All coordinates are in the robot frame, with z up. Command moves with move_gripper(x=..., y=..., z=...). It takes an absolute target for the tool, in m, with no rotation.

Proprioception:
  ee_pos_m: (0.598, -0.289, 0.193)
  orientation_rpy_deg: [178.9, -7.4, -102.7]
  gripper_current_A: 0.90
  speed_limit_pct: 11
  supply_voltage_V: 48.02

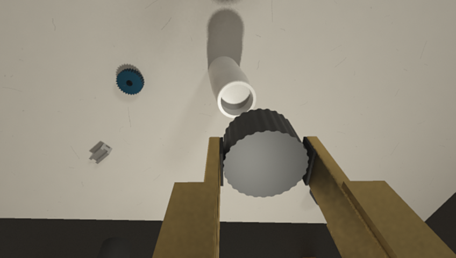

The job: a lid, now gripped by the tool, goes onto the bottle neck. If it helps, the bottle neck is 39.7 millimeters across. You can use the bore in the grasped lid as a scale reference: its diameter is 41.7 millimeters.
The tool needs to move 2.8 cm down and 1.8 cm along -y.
move_gripper(x=0.598, y=-0.307, z=0.165)
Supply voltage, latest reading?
48.02 V
